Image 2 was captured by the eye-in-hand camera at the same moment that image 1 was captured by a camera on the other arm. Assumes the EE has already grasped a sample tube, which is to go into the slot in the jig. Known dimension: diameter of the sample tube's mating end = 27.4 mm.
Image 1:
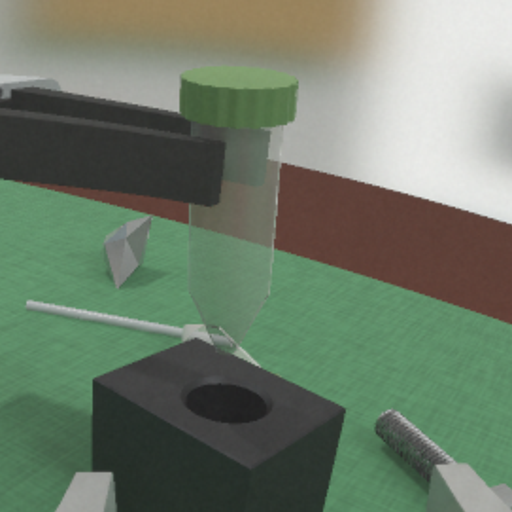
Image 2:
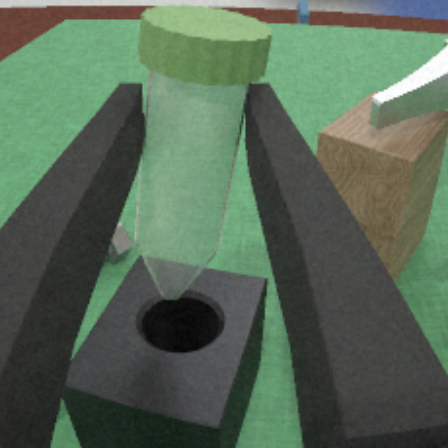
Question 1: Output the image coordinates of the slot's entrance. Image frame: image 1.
(226,398)
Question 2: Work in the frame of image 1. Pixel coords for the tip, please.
(225,350)
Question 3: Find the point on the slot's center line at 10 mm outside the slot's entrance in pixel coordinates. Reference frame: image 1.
(230,373)
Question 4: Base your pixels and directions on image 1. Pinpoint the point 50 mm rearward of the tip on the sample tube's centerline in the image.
(232,217)
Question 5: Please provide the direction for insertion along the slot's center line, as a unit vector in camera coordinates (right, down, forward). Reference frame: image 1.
[-0.11, 0.86, 0.51]
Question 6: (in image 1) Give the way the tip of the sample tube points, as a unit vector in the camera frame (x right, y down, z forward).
[-0.04, 0.79, 0.61]
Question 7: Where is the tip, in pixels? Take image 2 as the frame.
(170,293)
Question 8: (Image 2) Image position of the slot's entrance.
(180,319)
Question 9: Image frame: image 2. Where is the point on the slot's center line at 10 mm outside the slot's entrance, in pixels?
(179,300)
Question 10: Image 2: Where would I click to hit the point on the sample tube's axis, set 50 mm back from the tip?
(186,171)
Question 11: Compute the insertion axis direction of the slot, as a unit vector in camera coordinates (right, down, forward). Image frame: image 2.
[0.00, 0.91, 0.41]
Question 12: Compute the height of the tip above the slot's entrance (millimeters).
17.2 mm
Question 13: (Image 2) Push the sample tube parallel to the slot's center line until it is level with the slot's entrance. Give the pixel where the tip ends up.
(172,326)
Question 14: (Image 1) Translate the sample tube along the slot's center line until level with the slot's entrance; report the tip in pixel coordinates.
(220,392)
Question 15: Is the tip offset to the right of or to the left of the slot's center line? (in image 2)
Left
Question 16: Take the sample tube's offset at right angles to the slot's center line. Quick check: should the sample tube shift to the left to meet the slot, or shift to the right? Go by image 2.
It should shift to the right.
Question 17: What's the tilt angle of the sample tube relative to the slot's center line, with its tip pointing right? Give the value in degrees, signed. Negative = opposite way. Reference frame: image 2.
-8
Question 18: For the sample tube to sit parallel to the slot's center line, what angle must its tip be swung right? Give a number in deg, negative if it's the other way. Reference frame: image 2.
8
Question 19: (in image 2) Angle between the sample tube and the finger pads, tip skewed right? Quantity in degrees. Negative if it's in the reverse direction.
-8
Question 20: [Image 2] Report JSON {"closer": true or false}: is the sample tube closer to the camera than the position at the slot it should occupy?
{"closer": true}
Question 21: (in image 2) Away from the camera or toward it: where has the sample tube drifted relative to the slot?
Toward it
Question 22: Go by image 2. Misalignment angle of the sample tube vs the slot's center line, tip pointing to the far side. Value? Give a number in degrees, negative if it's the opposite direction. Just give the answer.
1
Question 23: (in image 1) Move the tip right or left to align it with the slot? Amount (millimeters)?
Right, 2.4 mm
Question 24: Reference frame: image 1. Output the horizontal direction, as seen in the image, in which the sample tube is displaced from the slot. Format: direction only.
left
